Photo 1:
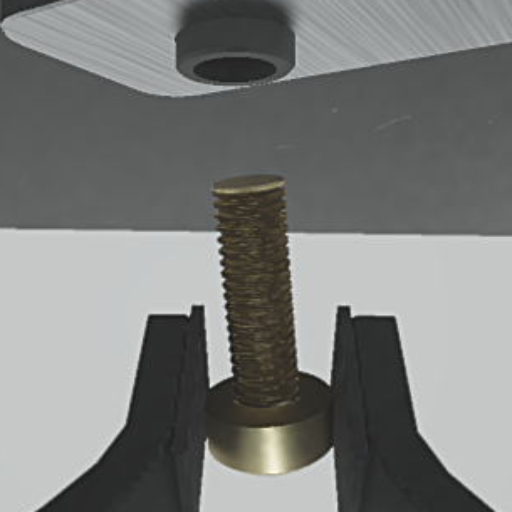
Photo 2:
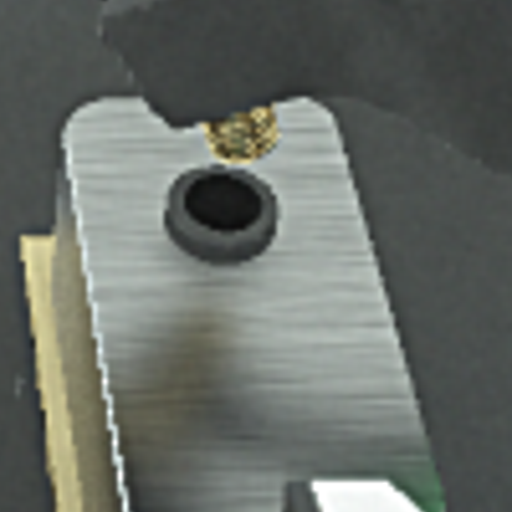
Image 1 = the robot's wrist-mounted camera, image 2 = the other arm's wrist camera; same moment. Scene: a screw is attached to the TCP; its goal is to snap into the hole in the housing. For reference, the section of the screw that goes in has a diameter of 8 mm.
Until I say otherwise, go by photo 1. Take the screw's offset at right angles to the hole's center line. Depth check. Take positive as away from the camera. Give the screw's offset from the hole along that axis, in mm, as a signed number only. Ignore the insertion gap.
-1.4
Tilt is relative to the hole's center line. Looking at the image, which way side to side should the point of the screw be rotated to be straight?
Right
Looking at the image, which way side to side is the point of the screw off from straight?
Left
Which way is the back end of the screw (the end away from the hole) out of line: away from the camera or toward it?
Away from the camera
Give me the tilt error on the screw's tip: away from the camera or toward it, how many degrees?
Toward the camera, 18°
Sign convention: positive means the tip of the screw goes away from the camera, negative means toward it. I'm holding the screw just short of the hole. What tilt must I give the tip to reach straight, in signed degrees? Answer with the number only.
18
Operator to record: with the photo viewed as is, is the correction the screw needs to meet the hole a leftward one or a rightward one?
Leftward
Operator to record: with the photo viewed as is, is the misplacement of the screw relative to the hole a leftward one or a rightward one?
Rightward
